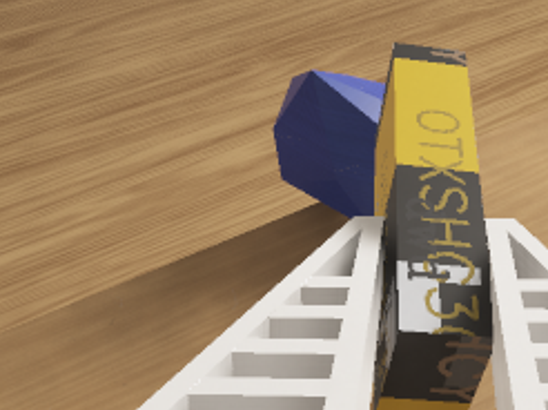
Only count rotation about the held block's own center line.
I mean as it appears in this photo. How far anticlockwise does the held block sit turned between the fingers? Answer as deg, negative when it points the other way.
-10
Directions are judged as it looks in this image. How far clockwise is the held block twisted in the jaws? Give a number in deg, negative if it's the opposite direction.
10
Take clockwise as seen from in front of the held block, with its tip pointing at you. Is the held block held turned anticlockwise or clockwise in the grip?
Anticlockwise
